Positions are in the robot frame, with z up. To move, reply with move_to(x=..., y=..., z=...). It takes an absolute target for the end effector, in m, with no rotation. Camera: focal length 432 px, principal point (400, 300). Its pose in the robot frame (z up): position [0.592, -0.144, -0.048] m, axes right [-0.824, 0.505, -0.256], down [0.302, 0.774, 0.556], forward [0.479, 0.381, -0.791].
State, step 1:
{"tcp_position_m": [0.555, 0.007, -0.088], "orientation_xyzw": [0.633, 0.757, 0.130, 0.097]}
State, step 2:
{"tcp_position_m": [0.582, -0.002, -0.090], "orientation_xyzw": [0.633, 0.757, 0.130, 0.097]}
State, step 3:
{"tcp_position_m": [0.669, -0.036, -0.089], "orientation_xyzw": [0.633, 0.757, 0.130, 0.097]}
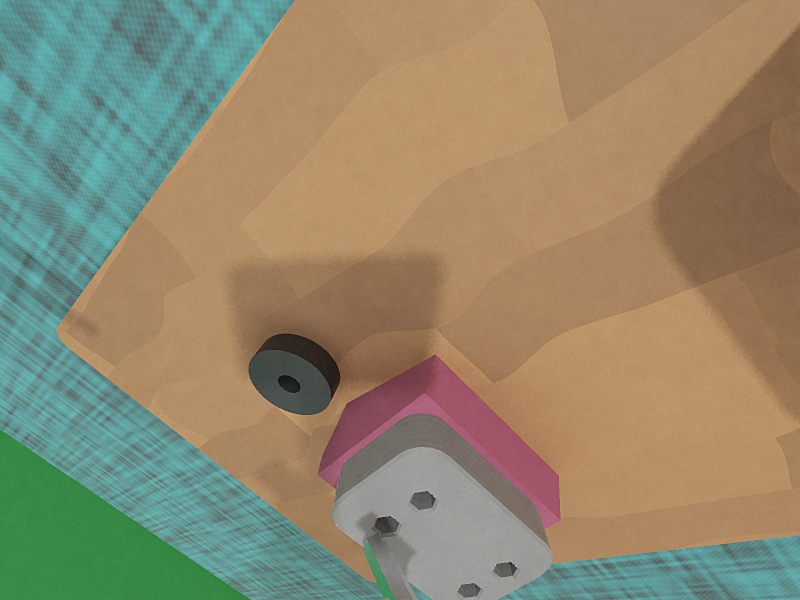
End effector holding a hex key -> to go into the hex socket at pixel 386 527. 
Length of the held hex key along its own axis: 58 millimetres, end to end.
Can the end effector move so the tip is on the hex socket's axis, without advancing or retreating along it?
move_to(x=0.663, y=-0.038, z=-0.091)

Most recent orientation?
[0.633, 0.757, 0.130, 0.097]
